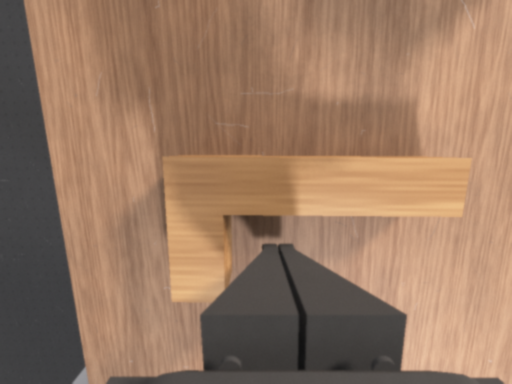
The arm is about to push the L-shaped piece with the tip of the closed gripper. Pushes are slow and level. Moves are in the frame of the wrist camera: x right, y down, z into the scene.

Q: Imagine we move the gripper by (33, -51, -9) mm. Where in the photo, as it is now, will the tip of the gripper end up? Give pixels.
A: (340, 165)

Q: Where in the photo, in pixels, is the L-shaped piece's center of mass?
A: (280, 199)

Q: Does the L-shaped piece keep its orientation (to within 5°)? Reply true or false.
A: false

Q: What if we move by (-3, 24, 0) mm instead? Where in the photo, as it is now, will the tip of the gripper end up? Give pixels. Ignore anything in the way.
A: (271, 296)

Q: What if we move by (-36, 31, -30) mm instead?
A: (203, 342)

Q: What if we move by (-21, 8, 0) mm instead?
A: (242, 269)
